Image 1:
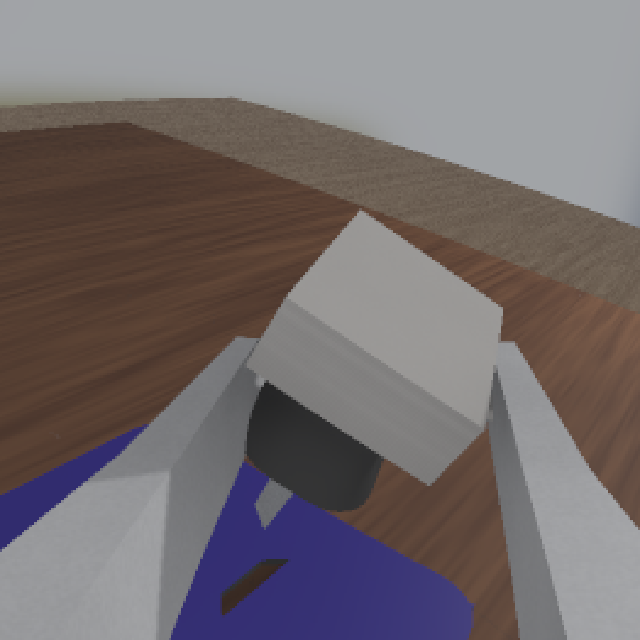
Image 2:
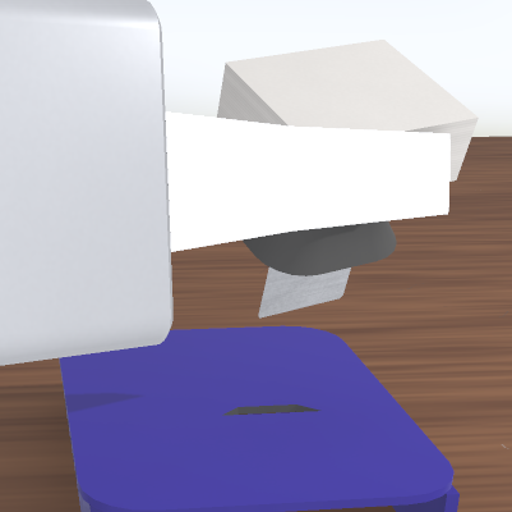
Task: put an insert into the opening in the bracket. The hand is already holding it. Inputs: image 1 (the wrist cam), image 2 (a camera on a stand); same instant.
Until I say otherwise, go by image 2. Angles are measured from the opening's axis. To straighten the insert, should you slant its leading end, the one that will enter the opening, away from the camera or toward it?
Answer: toward
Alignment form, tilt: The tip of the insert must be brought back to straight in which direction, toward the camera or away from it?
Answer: The tip must be brought back 21° toward the camera.
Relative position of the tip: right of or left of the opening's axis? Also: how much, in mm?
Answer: 5 mm right
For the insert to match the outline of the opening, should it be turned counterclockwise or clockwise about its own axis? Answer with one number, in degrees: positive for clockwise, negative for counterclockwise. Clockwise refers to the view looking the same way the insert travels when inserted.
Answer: 19
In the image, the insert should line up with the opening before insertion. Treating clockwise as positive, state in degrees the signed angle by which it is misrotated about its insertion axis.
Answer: -19°
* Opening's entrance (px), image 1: (250, 581)
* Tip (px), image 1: (275, 487)
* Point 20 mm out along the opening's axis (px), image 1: (255, 524)
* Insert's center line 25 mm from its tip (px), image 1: (327, 419)
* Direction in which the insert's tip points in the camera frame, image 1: [-0.54, 0.72, 0.45]
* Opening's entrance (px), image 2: (269, 409)
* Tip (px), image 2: (296, 303)
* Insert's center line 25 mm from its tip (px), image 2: (317, 218)
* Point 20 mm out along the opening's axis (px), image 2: (274, 336)
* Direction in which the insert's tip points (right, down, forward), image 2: [-0.10, 0.67, 0.73]
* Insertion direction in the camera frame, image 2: [-0.01, 0.90, 0.44]
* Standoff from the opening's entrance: 29 mm
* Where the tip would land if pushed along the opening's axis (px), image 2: (288, 409)
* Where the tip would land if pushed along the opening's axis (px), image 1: (265, 572)
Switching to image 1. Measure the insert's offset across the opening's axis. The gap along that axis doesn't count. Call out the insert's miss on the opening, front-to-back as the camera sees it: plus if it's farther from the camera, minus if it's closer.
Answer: +3 mm
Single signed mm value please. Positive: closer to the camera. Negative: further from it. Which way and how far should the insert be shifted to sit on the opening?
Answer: 3
